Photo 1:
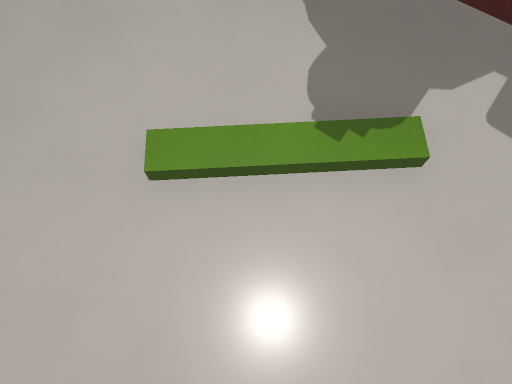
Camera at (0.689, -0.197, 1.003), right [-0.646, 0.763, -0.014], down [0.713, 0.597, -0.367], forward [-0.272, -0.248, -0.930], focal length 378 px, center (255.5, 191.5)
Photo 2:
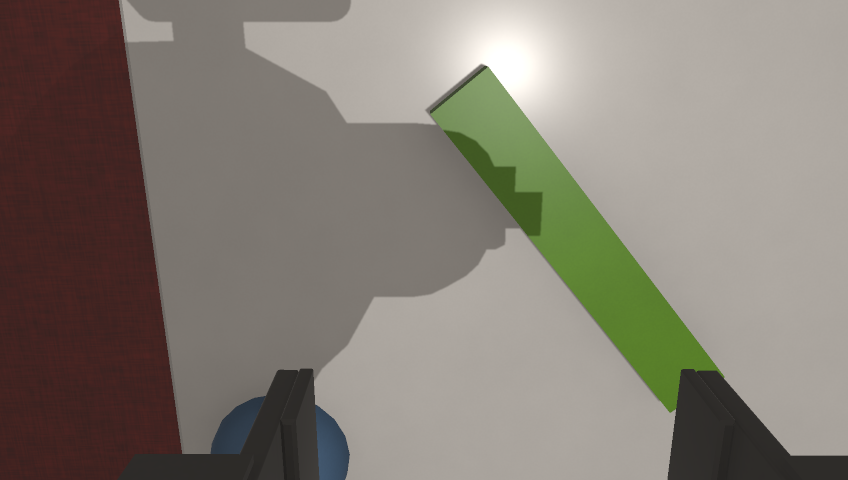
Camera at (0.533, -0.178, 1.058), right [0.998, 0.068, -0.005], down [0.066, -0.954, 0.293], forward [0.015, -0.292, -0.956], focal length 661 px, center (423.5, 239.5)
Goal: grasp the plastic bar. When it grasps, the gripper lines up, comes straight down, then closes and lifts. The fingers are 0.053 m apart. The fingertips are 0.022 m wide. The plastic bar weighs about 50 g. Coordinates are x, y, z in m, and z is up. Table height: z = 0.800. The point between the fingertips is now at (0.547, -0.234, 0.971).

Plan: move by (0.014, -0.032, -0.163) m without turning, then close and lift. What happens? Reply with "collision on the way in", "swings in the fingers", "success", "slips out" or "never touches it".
collision on the way in

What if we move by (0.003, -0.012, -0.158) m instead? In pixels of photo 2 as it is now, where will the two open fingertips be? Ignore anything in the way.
(390, 226) and (528, 226)

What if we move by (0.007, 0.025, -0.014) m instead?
(377, 251) and (710, 251)
